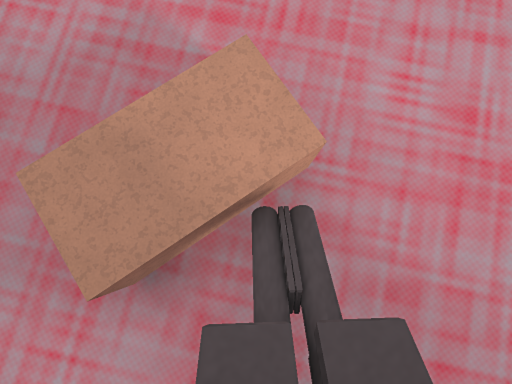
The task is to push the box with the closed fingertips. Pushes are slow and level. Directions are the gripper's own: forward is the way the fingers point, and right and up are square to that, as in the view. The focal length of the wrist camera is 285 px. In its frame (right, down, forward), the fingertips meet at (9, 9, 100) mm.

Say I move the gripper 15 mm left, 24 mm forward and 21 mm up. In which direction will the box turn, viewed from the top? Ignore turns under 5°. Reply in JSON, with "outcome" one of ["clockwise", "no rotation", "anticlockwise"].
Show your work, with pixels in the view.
The push goes from (282, 217) to (236, 133).
In the view, it goes mostly up.
The center of mass is at (185, 169).
The push's line passes right of the center of mass.
Pushing up, right of the center of mass, turns it counterclockwise.
Answer: {"outcome": "anticlockwise"}

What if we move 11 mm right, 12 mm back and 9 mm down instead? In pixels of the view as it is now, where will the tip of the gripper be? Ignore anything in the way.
(317, 261)

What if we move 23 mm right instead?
(348, 215)

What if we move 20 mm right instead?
(339, 215)

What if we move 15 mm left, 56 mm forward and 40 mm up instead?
(237, 54)

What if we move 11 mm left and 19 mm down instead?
(251, 253)
